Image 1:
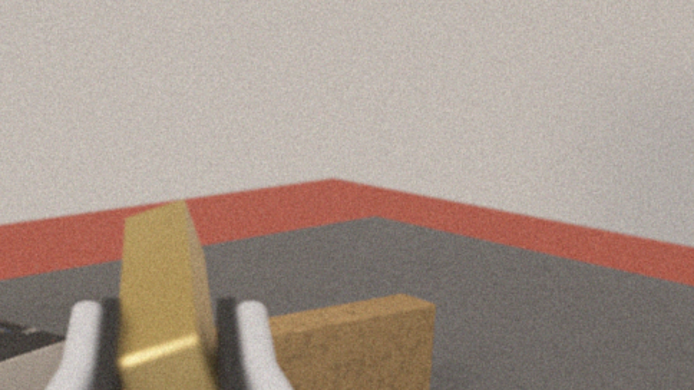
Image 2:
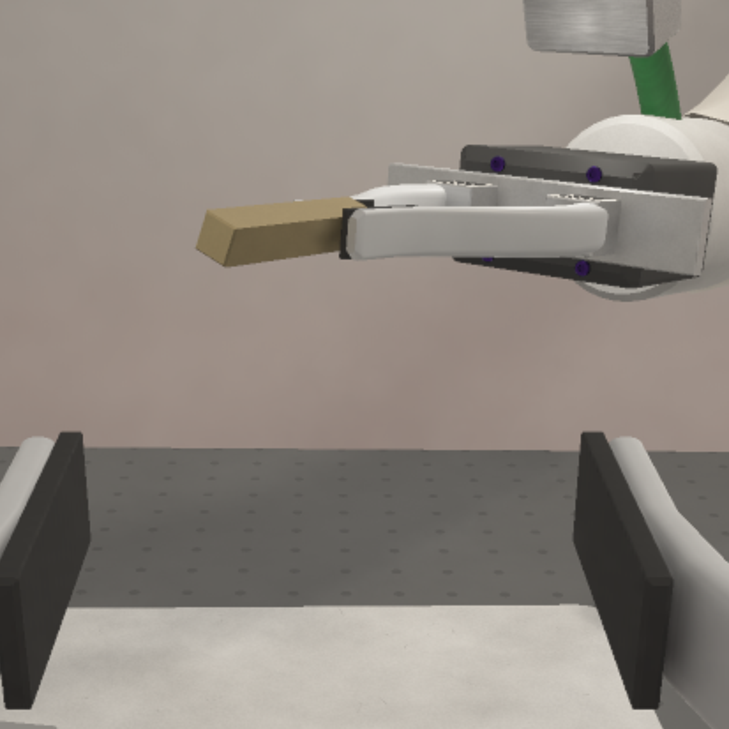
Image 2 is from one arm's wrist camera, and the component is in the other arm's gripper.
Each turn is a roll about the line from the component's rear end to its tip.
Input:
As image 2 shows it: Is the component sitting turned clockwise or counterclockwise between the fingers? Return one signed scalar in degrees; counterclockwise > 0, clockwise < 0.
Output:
-19
